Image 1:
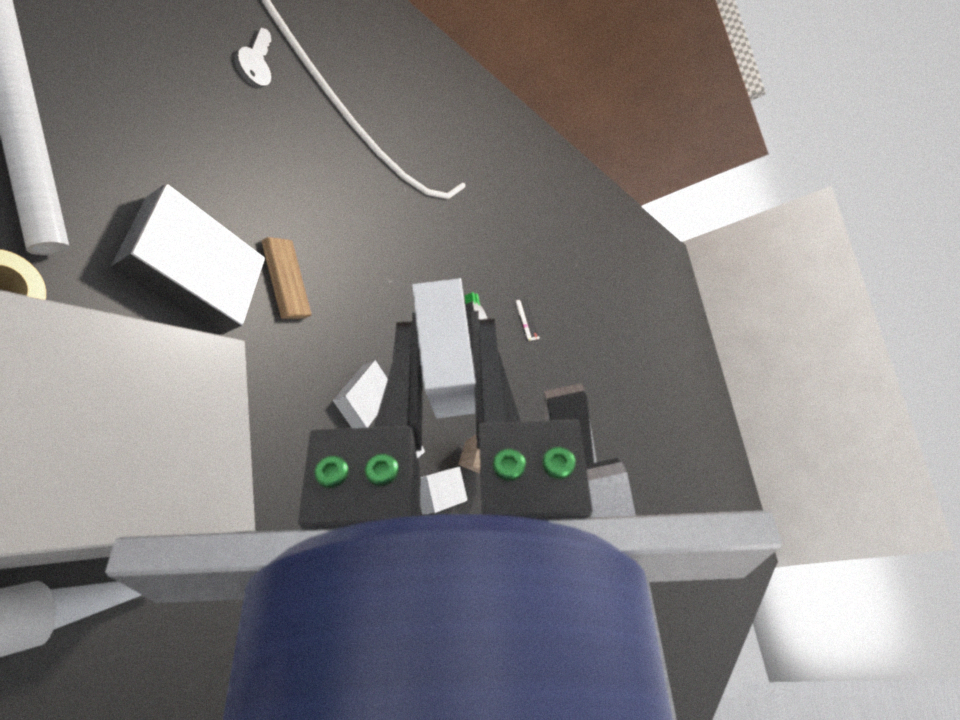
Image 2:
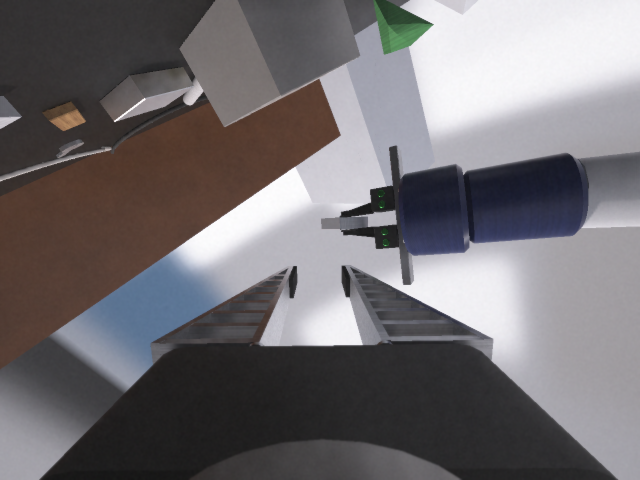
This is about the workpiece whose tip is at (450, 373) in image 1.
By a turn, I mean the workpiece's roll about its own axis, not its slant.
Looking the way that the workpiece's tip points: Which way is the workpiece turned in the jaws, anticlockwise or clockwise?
Anticlockwise
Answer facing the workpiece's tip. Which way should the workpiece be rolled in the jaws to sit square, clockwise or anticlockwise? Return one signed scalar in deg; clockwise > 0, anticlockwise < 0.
-5
